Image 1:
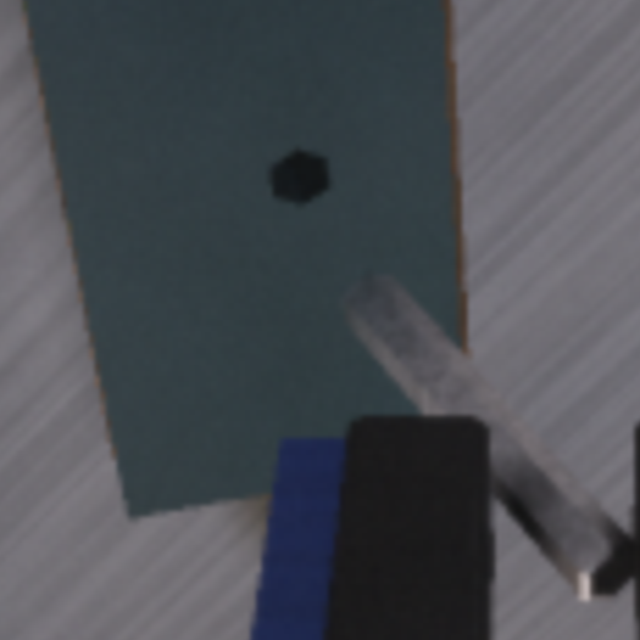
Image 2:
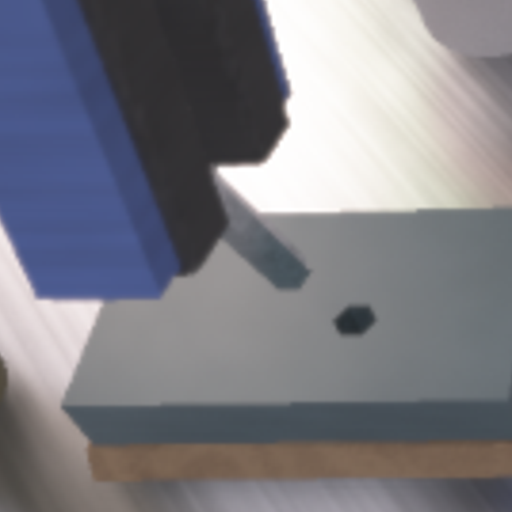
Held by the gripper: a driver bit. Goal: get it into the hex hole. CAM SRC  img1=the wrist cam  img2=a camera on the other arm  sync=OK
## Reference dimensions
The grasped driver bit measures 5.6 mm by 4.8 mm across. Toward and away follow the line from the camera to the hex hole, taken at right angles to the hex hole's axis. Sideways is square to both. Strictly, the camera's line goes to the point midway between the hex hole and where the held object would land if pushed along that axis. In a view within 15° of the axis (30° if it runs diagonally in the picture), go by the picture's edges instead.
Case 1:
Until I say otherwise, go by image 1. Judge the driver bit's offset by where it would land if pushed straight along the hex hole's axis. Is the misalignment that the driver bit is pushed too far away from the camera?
Yes
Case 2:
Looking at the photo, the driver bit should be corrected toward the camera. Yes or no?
Yes
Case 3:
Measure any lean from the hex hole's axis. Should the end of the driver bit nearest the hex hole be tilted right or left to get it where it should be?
right
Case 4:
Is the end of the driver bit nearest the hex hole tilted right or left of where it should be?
left
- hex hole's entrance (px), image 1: (300, 177)
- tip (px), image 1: (366, 296)
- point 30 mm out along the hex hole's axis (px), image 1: (359, 395)
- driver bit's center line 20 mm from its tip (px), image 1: (488, 434)
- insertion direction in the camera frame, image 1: [-0.19, -0.58, 0.79]
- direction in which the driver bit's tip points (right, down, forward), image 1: [-0.48, -0.51, 0.71]
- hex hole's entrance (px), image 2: (354, 320)
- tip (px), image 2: (292, 273)
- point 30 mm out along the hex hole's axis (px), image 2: (279, 167)
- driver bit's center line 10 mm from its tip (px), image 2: (258, 242)
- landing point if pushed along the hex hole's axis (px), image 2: (326, 339)
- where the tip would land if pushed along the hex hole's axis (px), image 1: (338, 201)
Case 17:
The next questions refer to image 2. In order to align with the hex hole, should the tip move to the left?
no
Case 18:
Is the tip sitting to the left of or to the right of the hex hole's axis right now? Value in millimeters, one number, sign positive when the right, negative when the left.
-4.5
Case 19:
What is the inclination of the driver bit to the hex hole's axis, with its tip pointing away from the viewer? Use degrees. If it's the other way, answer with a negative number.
15
